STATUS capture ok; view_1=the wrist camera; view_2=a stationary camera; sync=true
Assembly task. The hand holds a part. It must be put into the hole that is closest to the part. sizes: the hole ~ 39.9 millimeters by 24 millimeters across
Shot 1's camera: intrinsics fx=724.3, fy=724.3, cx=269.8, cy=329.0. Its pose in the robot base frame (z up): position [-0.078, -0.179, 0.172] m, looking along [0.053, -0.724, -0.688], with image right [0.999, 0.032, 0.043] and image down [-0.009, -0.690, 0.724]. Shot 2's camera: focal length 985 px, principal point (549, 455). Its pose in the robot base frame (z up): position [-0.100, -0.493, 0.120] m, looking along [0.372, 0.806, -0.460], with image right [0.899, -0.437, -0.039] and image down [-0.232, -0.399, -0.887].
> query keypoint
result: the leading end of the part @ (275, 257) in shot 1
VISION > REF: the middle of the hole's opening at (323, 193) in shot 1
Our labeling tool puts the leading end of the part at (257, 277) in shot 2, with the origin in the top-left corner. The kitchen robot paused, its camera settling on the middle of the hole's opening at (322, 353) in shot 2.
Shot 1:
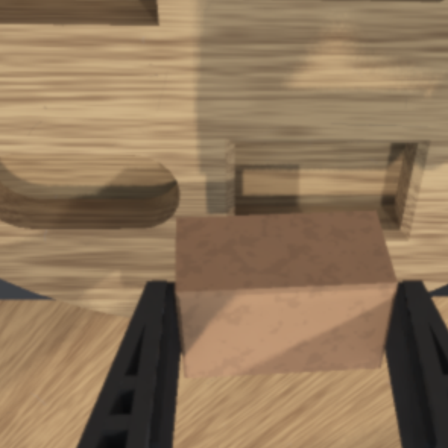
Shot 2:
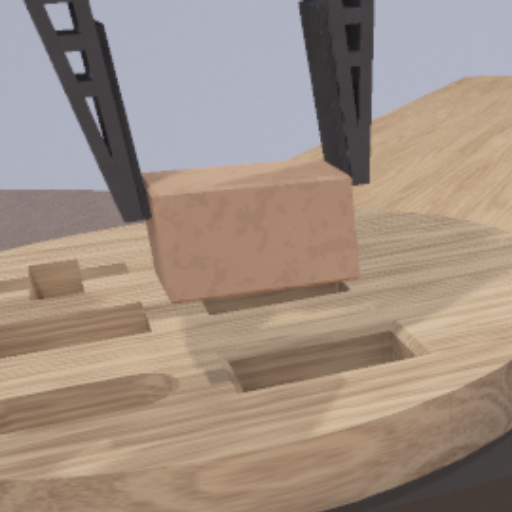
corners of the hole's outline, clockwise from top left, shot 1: (234, 146), (419, 147), (401, 235), (234, 235)
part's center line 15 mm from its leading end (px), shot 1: (282, 308)
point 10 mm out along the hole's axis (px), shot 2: (316, 312)
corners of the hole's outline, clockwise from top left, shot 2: (226, 353), (389, 322), (421, 353), (245, 388)
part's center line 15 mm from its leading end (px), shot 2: (247, 208)
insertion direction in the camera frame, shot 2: [0.04, 0.89, 0.46]
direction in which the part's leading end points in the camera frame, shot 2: [0.00, 0.89, 0.45]
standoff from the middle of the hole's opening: 20 mm
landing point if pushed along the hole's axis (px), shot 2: (273, 365)
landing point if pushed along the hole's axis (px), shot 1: (271, 198)

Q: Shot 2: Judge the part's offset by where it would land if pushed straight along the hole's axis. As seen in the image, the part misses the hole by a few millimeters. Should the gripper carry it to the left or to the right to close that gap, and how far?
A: To the right, 11 mm

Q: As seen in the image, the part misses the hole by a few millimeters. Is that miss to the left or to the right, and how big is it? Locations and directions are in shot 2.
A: To the left, 11 mm

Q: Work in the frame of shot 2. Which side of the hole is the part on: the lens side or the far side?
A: the lens side

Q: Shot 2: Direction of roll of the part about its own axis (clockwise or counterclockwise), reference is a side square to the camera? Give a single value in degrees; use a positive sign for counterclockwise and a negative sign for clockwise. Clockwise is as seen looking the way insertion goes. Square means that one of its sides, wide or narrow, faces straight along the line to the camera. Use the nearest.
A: 10
